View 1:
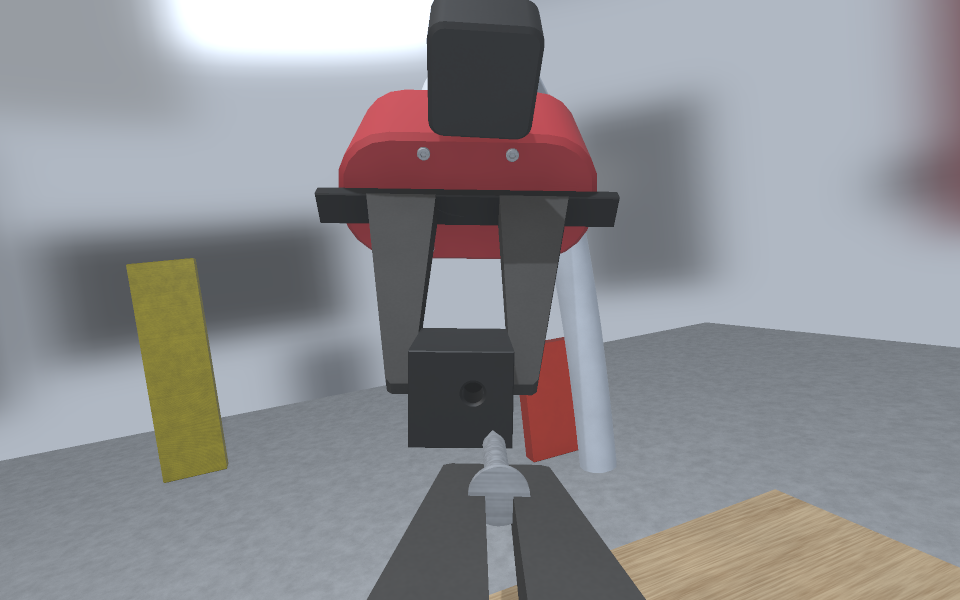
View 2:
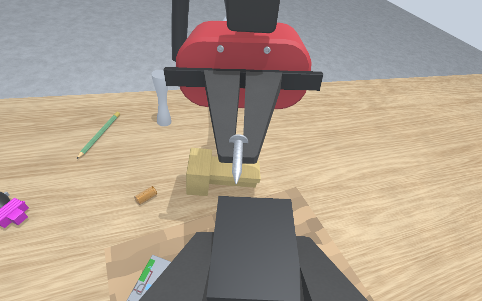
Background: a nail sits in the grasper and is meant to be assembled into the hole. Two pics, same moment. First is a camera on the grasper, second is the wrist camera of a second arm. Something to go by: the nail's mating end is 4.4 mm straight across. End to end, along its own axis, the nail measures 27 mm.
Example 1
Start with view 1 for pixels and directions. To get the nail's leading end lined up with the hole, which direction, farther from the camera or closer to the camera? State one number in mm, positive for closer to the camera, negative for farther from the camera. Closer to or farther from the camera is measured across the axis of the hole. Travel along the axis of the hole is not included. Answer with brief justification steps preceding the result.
View 1: tip at x=492, y=432, hole at x=473, y=393
View 2: tip at x=236, y=183, hole at x=245, y=212
Let g be the gap along the axis, d the offset away from view 1's camera, and s the offset to the right in view 1
s ≈ 3.9 mm
In view 1 it looks 7.8 mm out along the axis: 0.29 g + 0.95 d - 0.05 s = 7.8
In view 2 it looks 11.8 mm out along the axis: 0.85 g - 0.53 d + 0.05 s = 11.8
Solving: g = 15.9 mm, d = 3.6 mm
=> 3.6
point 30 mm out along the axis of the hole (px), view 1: x=472, y=443
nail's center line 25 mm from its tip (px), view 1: x=498, y=491
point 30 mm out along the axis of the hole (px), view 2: x=246, y=155
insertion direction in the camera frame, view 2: [-0.03, 0.70, -0.72]
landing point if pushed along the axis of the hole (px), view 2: x=234, y=216
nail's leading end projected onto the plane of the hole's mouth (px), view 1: x=490, y=407
